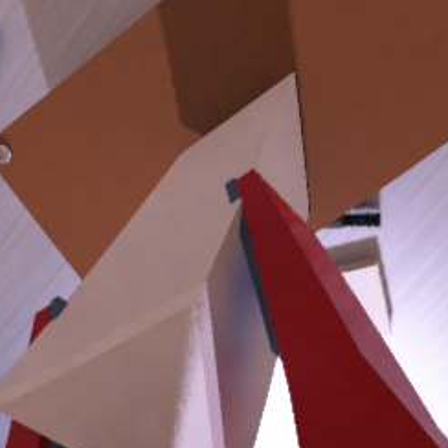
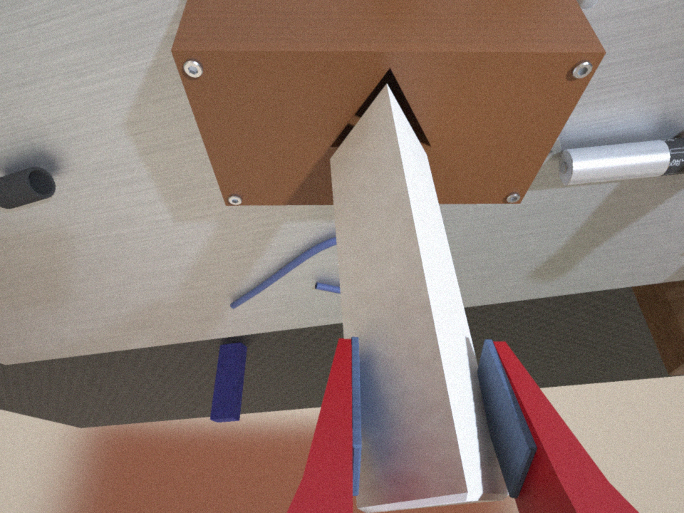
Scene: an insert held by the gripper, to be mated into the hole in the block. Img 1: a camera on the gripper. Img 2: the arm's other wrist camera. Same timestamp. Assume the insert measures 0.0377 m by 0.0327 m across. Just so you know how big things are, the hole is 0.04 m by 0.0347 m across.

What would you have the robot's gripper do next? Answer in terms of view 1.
Swing the insert's rear end 3° towards the camera, pivoting on its tip. Move the insert 1.6 mm away from the camera. Then guide it straight in.
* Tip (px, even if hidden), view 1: [262, 144]
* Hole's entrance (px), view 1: [261, 146]
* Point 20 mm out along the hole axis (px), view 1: [254, 167]
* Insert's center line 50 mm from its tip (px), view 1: [231, 215]
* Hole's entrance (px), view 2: [383, 123]
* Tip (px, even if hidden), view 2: [380, 133]
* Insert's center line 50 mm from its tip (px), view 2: [400, 246]
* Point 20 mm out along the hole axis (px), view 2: [387, 163]
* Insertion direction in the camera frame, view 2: [-0.03, -0.85, 0.53]
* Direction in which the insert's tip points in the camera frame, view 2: [-0.08, -0.85, 0.53]
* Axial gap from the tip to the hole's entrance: 3.8 mm
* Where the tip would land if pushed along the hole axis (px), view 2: [380, 126]
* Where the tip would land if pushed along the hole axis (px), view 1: [263, 141]
